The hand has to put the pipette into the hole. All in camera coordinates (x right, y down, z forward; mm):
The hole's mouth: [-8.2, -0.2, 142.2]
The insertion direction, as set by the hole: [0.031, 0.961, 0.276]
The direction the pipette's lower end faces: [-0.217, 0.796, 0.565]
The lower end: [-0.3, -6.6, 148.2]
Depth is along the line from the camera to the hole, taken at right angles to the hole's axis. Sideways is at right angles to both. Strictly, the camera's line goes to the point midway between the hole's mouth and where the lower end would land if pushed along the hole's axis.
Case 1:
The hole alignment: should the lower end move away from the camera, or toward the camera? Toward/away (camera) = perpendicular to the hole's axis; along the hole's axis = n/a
Toward

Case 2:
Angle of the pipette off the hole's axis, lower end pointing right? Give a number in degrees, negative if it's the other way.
-14

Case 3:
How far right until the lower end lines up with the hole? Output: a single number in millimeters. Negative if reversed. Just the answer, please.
-8

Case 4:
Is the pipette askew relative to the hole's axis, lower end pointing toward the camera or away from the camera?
Away
